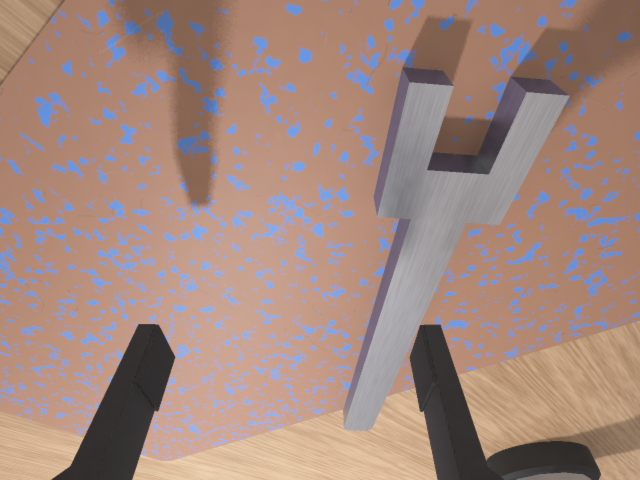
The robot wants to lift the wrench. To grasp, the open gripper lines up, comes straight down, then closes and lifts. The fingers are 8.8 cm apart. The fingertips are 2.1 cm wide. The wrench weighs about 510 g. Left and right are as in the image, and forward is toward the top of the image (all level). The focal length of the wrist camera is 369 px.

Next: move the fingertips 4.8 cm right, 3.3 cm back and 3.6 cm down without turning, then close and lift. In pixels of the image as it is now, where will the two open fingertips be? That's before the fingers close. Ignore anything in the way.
[307, 313] and [488, 313]

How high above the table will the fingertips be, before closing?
0.5 cm

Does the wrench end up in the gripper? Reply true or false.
true
